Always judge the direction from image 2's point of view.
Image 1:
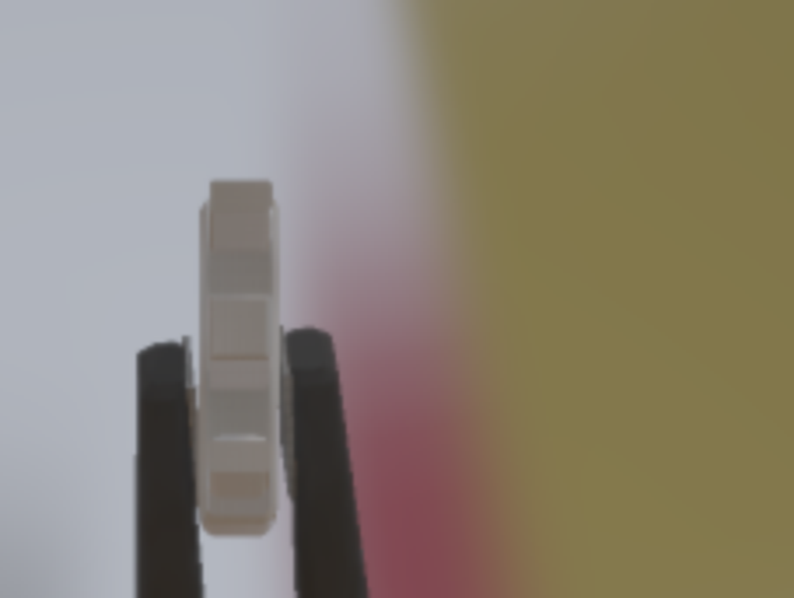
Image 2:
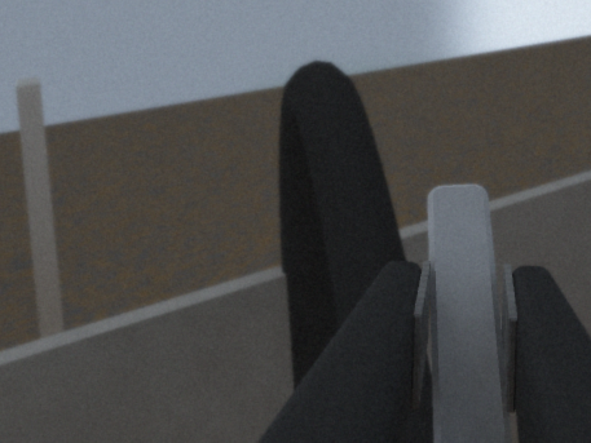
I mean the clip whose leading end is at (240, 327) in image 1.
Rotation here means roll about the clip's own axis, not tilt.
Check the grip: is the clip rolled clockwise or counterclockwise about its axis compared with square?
counterclockwise
